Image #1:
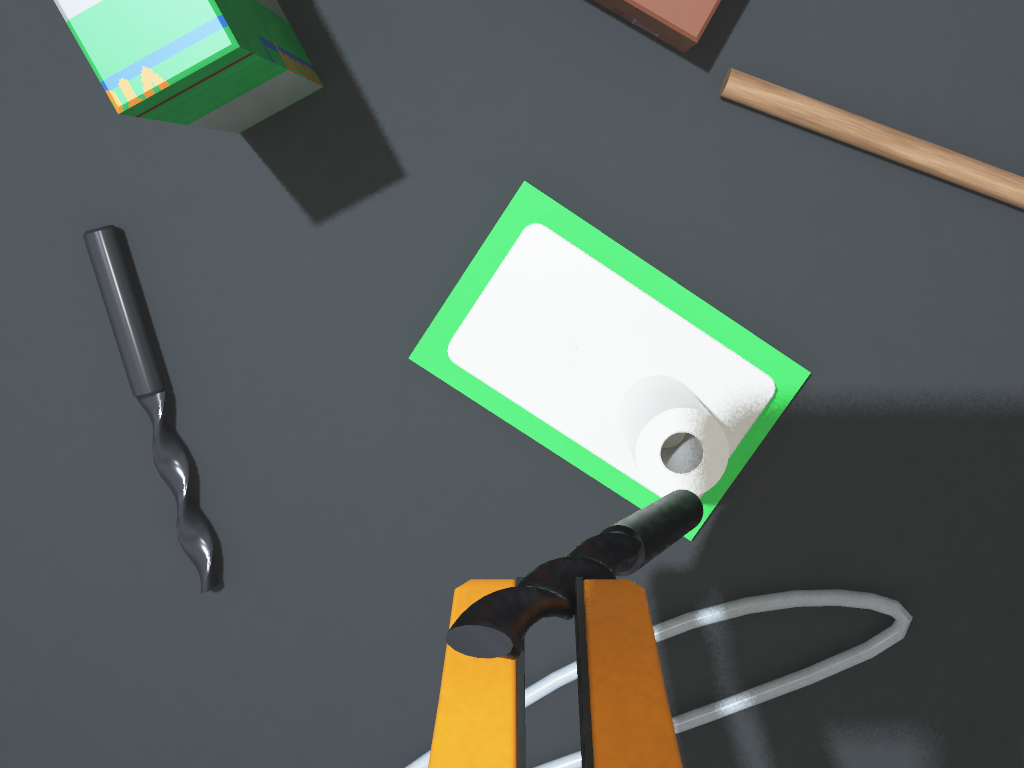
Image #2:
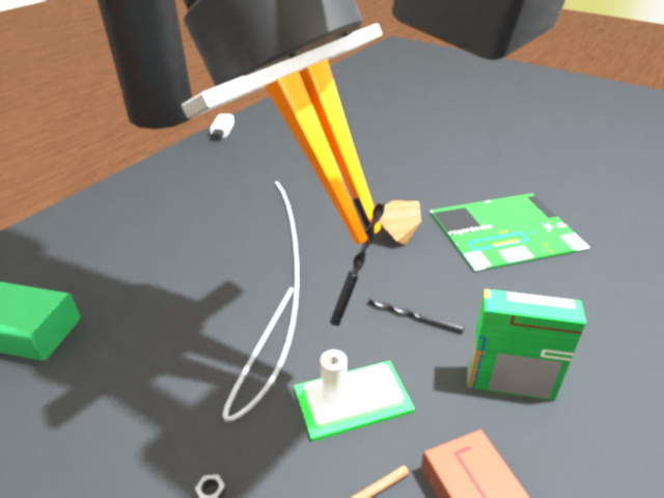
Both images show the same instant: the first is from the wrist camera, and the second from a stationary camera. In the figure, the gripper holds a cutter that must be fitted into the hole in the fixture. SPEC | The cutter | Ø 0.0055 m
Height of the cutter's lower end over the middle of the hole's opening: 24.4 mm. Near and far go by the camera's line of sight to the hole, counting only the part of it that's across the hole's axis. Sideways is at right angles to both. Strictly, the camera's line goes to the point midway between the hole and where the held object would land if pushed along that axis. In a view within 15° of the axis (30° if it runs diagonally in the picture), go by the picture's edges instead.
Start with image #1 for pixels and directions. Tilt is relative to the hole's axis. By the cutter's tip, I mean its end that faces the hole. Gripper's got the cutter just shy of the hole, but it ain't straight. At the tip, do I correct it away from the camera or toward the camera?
Toward

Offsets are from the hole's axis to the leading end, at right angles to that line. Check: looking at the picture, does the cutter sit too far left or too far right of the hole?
Too far left

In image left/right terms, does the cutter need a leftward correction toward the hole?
No

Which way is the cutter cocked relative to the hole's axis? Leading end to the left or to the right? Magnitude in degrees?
Right, 14°

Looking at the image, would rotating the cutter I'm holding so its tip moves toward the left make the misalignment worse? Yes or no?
No
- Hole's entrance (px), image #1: (682, 453)
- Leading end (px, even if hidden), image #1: (683, 509)
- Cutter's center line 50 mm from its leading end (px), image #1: (566, 585)
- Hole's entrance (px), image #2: (333, 360)
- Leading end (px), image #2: (334, 323)
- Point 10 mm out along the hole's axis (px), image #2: (333, 347)
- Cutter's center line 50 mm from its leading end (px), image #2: (366, 241)
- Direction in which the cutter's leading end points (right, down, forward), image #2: [-0.31, 0.85, 0.42]
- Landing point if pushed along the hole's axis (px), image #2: (334, 354)
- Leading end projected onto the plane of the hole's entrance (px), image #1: (660, 465)
